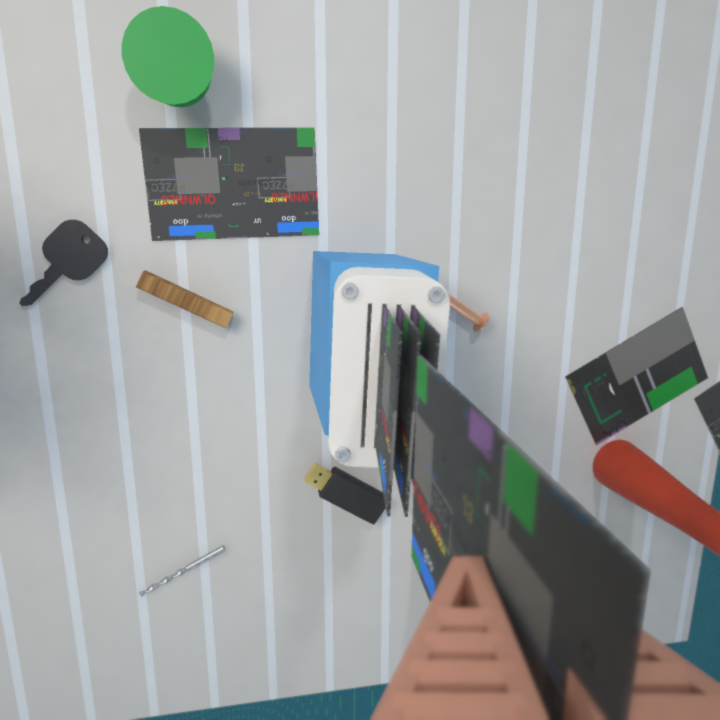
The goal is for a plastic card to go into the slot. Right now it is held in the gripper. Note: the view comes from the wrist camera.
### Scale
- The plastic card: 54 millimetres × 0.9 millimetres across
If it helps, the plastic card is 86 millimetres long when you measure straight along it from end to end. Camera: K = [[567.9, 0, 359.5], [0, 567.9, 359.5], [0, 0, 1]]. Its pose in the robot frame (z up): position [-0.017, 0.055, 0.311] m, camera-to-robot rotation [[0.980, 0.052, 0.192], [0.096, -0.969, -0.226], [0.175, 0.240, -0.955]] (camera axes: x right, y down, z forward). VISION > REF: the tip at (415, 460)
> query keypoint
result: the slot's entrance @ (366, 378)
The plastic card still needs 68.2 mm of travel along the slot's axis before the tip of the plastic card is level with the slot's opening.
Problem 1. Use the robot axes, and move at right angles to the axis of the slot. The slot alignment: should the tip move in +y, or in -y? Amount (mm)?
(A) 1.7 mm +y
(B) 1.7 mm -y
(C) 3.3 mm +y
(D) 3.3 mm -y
A
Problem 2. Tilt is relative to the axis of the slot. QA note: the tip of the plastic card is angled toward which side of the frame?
Left
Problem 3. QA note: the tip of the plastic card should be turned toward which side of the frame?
Right
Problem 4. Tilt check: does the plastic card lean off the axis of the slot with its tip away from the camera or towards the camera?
towards
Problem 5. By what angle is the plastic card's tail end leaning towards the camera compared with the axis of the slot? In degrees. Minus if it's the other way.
-2
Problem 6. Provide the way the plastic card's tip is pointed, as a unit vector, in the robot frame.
[0.03, 0.00, -1.00]
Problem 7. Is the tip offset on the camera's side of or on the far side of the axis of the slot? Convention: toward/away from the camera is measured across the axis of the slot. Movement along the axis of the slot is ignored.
far side
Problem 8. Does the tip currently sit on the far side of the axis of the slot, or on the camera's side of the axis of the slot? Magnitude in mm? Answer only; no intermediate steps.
4.7 mm to the far side
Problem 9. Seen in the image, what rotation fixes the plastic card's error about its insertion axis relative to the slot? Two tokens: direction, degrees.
clockwise 2
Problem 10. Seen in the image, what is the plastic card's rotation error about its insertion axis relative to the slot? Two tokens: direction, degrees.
anticlockwise 2
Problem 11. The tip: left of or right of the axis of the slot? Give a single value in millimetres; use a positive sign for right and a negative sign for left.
7.9
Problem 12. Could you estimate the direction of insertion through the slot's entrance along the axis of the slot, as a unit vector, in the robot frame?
[0.13, 0.01, -0.99]
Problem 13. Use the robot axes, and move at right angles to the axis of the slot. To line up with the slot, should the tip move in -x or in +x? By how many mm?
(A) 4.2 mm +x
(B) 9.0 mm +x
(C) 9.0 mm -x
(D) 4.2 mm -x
C
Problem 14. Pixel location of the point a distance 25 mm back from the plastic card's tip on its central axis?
(444, 509)
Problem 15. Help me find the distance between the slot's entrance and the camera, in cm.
20.7 cm
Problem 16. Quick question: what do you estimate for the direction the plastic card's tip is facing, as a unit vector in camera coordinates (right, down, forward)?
[-0.15, -0.24, 0.96]
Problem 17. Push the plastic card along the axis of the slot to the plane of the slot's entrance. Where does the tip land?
(390, 384)
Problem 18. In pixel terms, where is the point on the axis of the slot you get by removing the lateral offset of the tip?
(380, 451)
